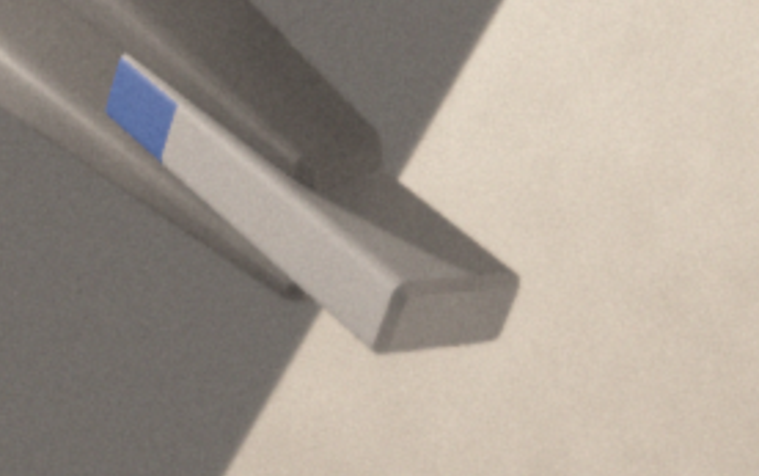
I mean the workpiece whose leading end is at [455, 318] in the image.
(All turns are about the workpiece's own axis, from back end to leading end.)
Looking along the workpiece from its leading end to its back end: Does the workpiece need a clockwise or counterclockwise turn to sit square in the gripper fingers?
Counterclockwise
